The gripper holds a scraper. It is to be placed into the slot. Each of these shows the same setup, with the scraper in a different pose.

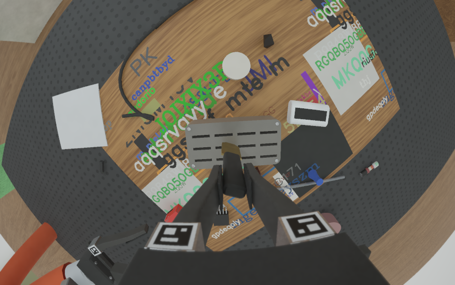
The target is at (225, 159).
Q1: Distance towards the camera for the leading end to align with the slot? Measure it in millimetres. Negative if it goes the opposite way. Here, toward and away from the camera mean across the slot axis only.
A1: -20.7
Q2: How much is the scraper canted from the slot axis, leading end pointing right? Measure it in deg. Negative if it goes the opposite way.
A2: 0
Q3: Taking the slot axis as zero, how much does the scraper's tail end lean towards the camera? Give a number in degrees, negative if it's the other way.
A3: 0
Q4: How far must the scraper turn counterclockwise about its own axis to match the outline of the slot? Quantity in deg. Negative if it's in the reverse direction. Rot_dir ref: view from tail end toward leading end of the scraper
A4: 20
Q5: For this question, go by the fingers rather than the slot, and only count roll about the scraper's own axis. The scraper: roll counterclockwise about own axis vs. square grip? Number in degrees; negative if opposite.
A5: -20
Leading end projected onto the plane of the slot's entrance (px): (230, 143)
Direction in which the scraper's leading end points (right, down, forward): [-0.01, -0.28, 0.96]

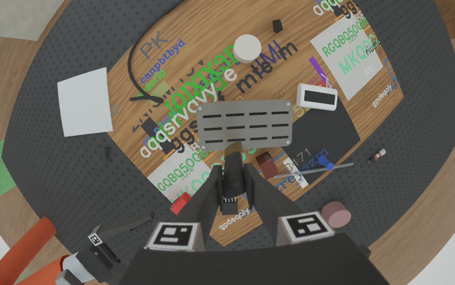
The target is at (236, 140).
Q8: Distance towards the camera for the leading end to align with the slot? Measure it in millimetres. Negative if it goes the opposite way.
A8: 3.5
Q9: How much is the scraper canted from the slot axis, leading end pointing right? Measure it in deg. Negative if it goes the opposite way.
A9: 2
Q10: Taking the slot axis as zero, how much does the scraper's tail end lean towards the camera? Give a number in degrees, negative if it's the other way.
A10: 0
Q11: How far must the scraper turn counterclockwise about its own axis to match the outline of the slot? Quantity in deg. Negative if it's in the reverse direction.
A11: -23
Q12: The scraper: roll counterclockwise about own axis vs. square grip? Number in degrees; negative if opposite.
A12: 23
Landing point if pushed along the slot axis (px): (233, 143)
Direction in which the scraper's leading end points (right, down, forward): [0.02, -0.28, 0.96]

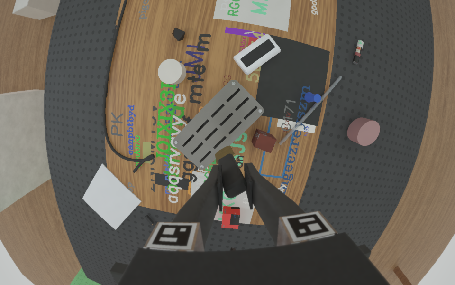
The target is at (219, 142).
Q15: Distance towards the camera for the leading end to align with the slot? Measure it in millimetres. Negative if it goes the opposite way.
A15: 3.2
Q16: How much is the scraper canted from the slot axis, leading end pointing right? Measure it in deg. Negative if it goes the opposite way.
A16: -6
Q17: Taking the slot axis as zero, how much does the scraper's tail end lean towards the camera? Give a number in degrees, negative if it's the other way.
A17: 4
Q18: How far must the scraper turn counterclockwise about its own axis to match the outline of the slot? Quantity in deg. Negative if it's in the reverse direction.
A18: 16
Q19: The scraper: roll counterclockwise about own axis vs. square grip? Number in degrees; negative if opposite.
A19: 26
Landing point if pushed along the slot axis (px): (222, 145)
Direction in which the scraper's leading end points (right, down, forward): [-0.11, -0.21, 0.97]

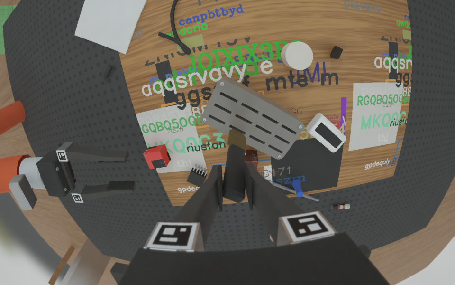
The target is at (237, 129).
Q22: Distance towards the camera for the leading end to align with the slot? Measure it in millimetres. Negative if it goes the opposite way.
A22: 0.2
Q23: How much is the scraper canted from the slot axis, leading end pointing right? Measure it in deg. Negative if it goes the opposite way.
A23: 0
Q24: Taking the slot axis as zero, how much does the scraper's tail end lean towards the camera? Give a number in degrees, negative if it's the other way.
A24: 0
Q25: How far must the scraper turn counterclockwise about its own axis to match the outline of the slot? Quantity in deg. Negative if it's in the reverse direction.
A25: 0
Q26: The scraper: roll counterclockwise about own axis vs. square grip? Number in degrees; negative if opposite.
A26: -30
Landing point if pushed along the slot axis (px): (237, 130)
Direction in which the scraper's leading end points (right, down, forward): [0.08, -0.45, 0.89]

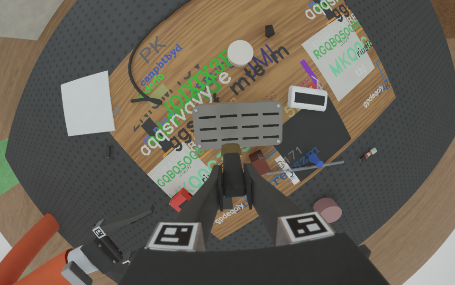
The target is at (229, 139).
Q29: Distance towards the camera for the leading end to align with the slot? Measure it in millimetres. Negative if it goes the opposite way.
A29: -0.3
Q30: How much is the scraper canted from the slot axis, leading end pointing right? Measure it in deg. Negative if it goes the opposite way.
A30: 0
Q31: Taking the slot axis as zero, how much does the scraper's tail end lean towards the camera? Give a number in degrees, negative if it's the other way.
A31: 0
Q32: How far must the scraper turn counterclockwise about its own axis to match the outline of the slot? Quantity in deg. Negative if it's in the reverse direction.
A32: 0
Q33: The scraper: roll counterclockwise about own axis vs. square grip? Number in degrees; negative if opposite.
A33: 0
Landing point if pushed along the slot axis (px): (229, 139)
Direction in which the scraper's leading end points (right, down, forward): [-0.01, -0.29, 0.96]

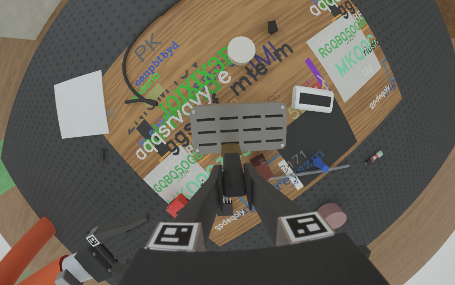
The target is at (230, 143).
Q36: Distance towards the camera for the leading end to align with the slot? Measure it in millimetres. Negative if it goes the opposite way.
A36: 0.0
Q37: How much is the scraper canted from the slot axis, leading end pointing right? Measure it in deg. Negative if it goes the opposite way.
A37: 0
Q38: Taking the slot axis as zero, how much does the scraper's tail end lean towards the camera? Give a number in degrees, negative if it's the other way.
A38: 0
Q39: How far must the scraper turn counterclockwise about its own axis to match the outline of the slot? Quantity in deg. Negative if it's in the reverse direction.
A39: 0
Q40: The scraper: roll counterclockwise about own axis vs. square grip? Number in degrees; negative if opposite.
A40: 0
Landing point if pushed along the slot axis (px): (230, 143)
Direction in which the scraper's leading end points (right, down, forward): [-0.01, -0.28, 0.96]
